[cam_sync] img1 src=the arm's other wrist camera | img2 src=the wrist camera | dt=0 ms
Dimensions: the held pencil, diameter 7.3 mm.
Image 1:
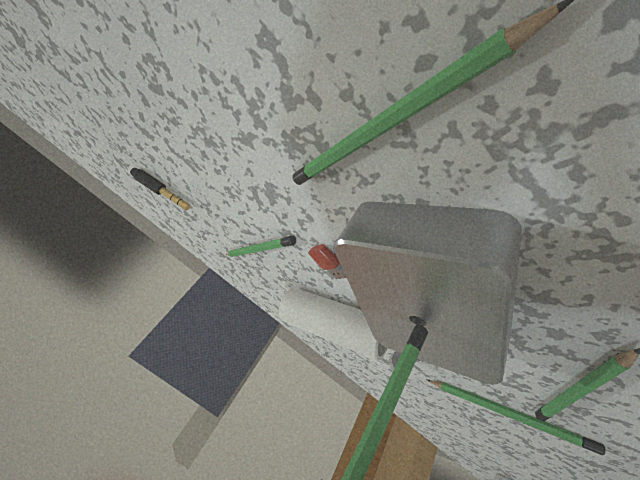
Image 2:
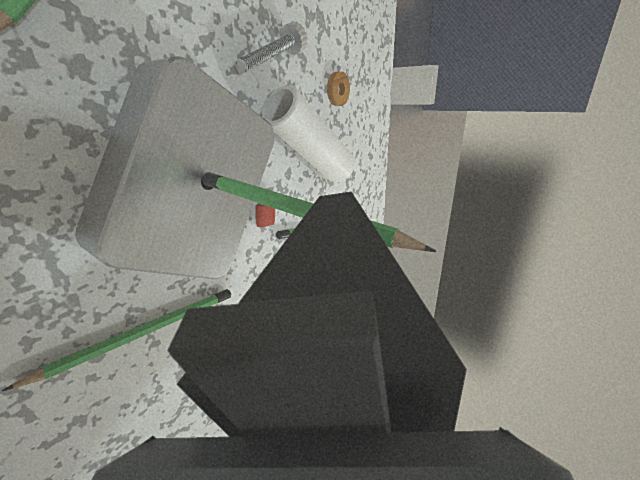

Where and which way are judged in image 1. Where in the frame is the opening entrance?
[417, 321]

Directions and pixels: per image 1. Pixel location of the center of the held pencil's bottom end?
[422, 328]

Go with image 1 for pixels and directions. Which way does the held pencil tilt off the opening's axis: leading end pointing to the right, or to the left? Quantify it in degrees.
Right, 4°

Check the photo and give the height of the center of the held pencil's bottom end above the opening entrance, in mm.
2.5 mm

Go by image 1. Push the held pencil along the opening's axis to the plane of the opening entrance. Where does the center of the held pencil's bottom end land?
[423, 324]

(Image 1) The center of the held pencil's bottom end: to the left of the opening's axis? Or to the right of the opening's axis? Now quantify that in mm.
Right, 3.2 mm

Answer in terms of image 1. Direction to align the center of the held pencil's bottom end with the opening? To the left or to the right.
Left

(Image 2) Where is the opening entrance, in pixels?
[208, 182]

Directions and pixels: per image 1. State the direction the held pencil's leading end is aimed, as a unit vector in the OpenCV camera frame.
[0.55, -0.66, 0.52]

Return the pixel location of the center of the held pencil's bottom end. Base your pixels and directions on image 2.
[207, 178]

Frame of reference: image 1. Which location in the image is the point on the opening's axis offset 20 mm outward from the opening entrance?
[404, 355]

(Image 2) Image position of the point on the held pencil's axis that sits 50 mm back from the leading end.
[275, 200]

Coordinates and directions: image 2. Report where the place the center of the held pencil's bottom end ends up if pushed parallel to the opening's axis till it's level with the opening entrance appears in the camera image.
[204, 177]

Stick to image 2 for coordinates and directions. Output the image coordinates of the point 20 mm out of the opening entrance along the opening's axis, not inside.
[231, 187]

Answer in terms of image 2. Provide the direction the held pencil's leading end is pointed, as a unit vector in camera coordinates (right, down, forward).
[-0.81, -0.29, 0.51]

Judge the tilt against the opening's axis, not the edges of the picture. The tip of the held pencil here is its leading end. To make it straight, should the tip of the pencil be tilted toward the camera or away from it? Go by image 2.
The tip should be tilted 3° away from the camera.

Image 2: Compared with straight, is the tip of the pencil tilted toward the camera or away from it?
The tip is tilted 3° toward the camera.
